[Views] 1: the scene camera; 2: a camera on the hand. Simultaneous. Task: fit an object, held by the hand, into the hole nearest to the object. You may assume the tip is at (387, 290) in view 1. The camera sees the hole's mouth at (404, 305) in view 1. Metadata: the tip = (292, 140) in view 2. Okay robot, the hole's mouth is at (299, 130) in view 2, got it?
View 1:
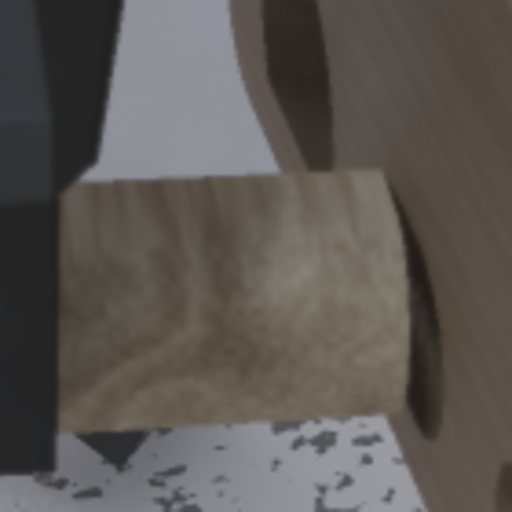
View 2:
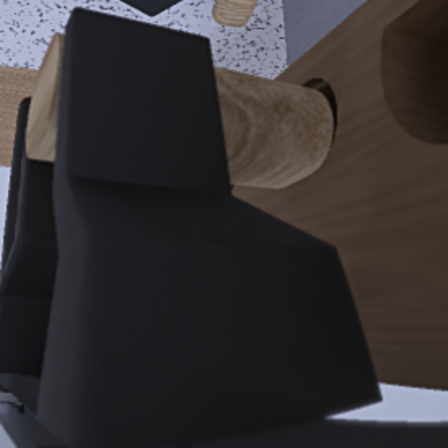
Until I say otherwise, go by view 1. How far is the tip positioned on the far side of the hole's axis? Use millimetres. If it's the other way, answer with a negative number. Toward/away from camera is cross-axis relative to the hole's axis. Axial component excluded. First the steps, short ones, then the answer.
View 1: tip at (387, 290), hole at (404, 305)
View 2: tip at (292, 140), hole at (299, 130)
Let g be the gap along the axis, d the offset away from view 1's camera, and s the offset downward in view 1
s ≈ -1.4 mm
In view 1 it looks 1.1 mm out along the axis: 0.98 g + 0.21 d = 1.1
In view 2 it looks 1.9 mm across the axis (down is positive): -0.85 d - 0.52 s = 1.9
Solving: g = 1.4 mm, d = -1.4 mm
Answer: -1.4

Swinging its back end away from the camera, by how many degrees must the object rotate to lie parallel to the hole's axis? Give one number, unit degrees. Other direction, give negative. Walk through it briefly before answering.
If it were straight, the object would be seen about 78° from end-on
It's seen about 82° from end-on
Its back end leans 82 - 78 = 4° away from the camera, so its tip points toward the camera
Answer: -4

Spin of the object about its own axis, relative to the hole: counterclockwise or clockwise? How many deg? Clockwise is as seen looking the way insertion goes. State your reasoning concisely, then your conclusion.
Across its tip, its midline runs from (384, 380) to (391, 198)
Matched to the hole, that would run from (382, 374) to (392, 203)
So it's rolled about 6° counterclockwise
Answer: counterclockwise, 6°

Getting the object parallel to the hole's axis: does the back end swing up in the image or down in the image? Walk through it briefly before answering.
Tip at (387, 290)
20 mm back along its center line: (127, 303)
If it were straight, that would be at (131, 330)
The difference has a component of 27.4 px up in the image
At about 13.12 px/mm, that's 27.4 / 13.12 = 2.1 mm
Its back end leans asin(2.1 / 20) = 6° that way, so its tip points down in the image
Answer: down

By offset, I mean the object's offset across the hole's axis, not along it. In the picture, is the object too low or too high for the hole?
It's too high in the picture.

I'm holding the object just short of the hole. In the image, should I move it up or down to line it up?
down

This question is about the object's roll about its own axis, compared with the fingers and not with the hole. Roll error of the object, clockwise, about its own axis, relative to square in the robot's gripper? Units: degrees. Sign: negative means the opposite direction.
0
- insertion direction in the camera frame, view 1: [0.93, -0.11, 0.35]
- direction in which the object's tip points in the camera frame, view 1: [0.96, -0.01, 0.28]
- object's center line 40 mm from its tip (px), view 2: (81, 104)
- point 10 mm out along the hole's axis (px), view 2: (252, 122)
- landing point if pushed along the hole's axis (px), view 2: (298, 141)
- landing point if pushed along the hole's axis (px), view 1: (405, 287)

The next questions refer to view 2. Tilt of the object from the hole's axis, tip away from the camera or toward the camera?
away

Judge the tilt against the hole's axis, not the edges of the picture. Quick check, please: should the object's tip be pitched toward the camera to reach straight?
Yes
